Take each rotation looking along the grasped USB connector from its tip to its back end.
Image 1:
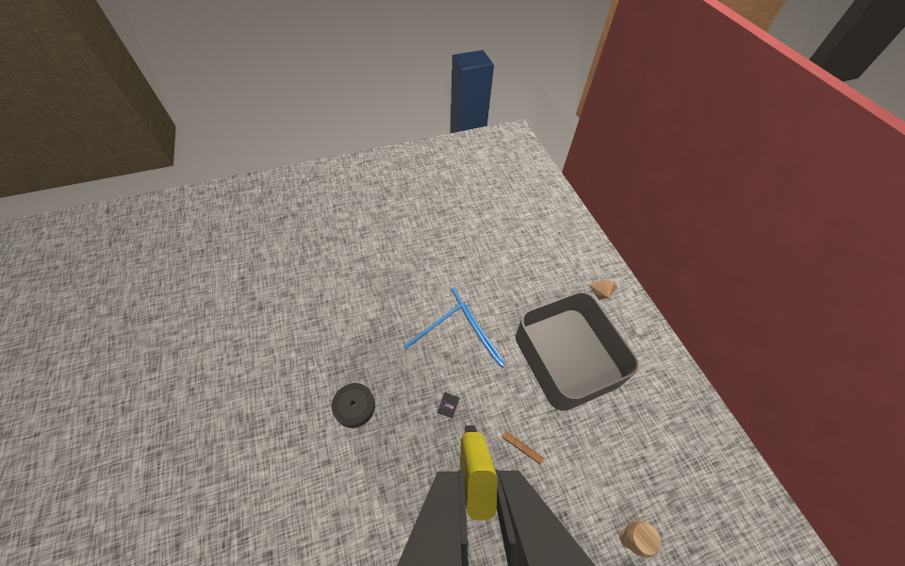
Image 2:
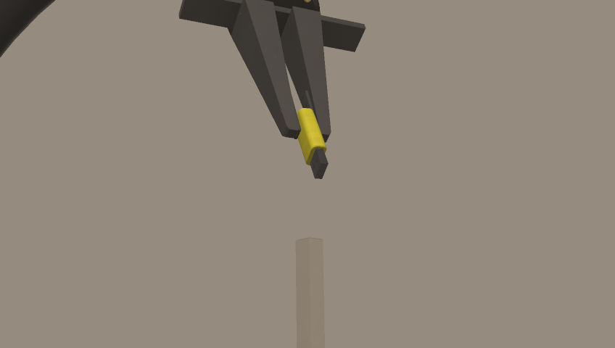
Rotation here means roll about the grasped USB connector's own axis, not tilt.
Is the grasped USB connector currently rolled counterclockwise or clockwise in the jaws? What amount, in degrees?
Counterclockwise, 3°
